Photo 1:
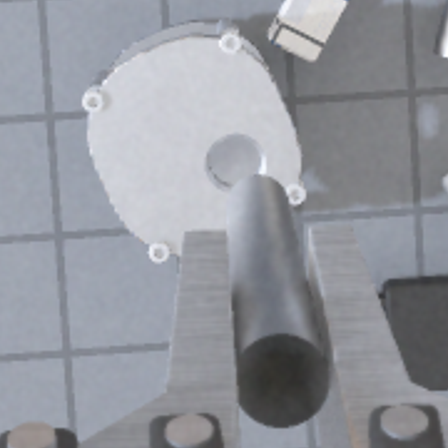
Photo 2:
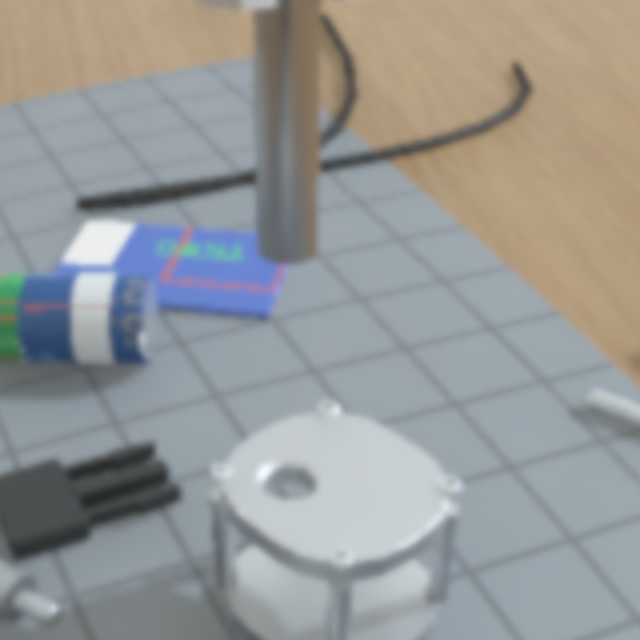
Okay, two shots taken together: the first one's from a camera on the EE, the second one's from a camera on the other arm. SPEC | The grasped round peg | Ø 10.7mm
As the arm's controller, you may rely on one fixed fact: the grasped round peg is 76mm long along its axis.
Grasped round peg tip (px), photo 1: (258, 205)
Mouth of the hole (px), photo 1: (235, 163)
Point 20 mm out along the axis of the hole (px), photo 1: (239, 184)
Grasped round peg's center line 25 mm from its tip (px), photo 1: (263, 247)
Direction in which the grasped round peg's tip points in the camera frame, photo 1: [-0.02, -0.09, 1.00]
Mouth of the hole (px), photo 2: (289, 479)
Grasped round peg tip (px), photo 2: (287, 250)
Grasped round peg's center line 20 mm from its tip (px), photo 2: (287, 147)
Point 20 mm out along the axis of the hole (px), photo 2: (288, 402)
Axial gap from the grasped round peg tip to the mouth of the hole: 0.0576 m
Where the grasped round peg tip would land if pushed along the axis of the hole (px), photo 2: (289, 495)
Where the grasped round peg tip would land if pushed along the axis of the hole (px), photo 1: (244, 142)
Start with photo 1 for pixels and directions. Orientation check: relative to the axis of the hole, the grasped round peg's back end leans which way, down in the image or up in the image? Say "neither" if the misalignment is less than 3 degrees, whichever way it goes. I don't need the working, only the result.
neither
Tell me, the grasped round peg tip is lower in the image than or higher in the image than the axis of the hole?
Higher
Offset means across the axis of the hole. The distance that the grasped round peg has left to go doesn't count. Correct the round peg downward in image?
Yes
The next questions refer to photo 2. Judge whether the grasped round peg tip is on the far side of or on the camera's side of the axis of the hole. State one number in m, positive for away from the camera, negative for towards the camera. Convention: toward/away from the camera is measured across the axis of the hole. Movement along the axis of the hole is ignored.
-0.0050
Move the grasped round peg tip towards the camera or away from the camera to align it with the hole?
Away
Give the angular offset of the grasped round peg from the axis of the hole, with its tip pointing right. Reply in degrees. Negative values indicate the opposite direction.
-1
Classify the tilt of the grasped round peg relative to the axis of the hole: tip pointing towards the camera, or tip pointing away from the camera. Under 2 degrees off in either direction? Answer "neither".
neither
